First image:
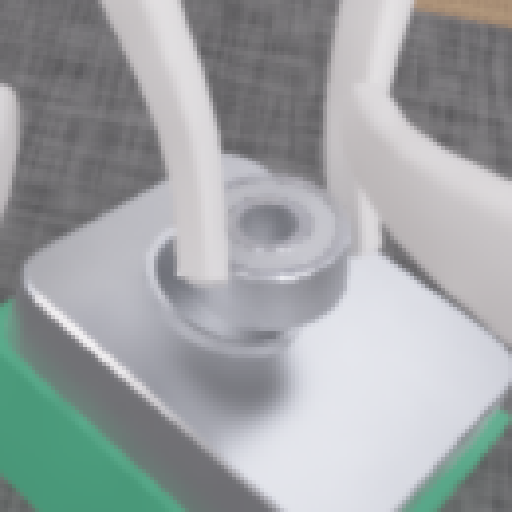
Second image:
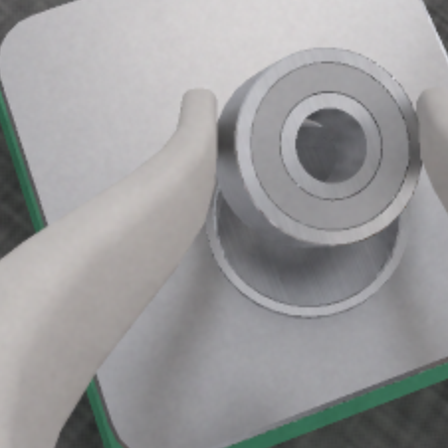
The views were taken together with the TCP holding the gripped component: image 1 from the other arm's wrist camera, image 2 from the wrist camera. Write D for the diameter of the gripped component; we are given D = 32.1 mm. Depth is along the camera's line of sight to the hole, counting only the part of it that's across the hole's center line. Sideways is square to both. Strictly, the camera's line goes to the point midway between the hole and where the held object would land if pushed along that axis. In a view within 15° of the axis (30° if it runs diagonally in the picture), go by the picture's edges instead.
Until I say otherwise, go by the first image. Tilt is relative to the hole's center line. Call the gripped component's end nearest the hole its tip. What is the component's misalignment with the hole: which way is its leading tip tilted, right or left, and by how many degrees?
Right, 18 degrees
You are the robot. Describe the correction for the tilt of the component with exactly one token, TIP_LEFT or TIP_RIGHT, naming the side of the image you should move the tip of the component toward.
TIP_LEFT
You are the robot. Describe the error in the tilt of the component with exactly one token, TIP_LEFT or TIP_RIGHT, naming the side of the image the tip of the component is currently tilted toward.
TIP_RIGHT
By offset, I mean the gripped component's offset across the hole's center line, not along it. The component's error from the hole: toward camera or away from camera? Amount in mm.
Toward camera, 4.5 mm.
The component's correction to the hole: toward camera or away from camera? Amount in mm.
Away from camera, 4.5 mm.
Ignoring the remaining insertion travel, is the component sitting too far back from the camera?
No.
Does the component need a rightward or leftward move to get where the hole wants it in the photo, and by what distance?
Leftward, 7.0 mm
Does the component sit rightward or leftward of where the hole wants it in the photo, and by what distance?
Rightward, 7.0 mm
